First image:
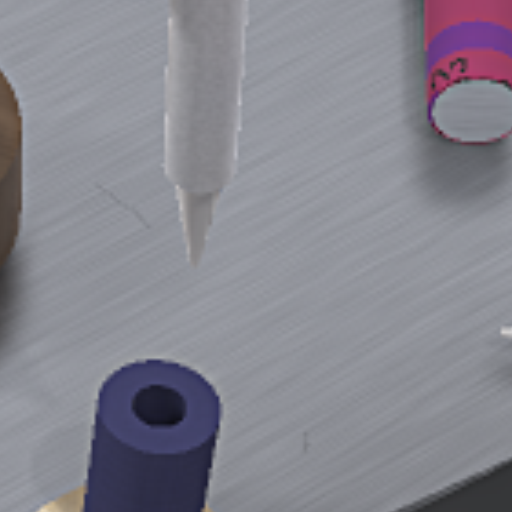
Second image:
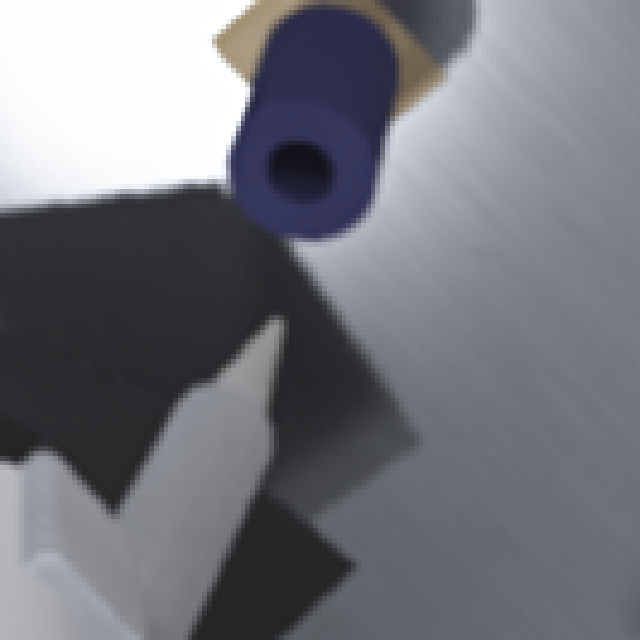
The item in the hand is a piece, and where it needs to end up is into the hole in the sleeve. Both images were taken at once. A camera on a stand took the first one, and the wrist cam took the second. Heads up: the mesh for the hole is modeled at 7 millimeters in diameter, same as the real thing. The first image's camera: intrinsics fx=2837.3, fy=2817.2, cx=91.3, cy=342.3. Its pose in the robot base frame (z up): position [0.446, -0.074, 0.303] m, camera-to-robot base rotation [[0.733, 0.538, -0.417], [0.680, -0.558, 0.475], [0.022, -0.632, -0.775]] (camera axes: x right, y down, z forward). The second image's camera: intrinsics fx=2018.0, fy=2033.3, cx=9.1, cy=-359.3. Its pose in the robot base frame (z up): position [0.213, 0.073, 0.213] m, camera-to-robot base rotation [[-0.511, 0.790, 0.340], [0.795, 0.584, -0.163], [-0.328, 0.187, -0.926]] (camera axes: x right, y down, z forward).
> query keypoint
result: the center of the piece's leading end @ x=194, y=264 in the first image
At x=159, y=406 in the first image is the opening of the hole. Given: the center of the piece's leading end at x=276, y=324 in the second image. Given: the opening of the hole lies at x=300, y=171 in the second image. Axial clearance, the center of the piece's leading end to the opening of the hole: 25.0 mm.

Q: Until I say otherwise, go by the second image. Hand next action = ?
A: Swing the piece's back end 6° right and 2° away from the camera, pivoting on its tip. Move the piece 2 mm left and 1 mm toward the camera. Then guide it straight in.
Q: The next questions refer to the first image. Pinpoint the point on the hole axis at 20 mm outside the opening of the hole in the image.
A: x=176, y=298
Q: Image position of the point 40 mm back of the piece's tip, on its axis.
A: x=207, y=32
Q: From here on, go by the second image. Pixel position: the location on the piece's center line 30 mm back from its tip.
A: x=180, y=517
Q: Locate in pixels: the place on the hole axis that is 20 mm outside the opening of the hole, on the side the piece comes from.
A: x=270, y=278
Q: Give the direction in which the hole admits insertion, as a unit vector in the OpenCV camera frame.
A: [0.27, -0.24, 0.93]
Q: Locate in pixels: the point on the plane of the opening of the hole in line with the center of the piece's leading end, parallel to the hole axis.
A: x=314, y=186
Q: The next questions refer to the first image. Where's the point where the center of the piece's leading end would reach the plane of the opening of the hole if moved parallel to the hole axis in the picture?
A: x=172, y=400
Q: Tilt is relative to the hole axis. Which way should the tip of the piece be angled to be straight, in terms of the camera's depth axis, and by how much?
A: Toward the camera, 5°
